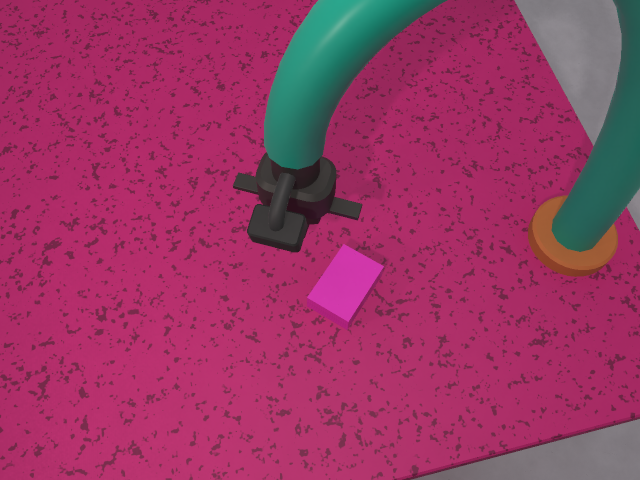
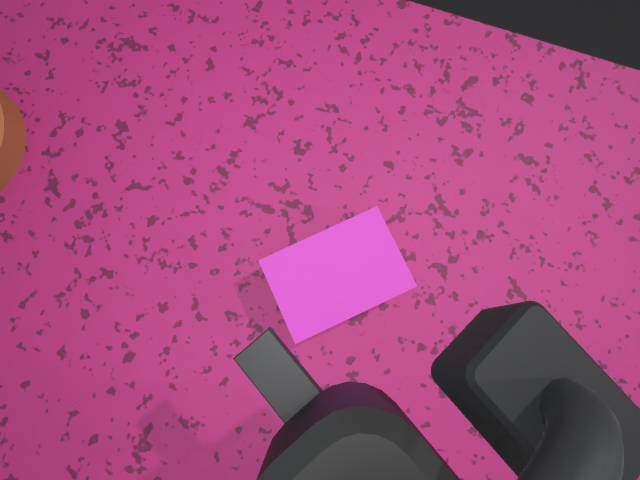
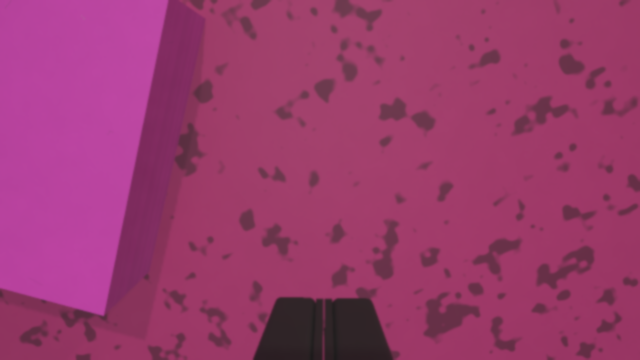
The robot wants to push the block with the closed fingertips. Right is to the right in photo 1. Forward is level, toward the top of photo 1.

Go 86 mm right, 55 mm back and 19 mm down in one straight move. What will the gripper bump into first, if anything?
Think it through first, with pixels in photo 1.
Path of the gripper's tip: (298, 226) to (381, 282)
Height above the table: 30 mm to 11 mm
After 37 mm, a finger hits the block at (334, 257).
Answer: The block
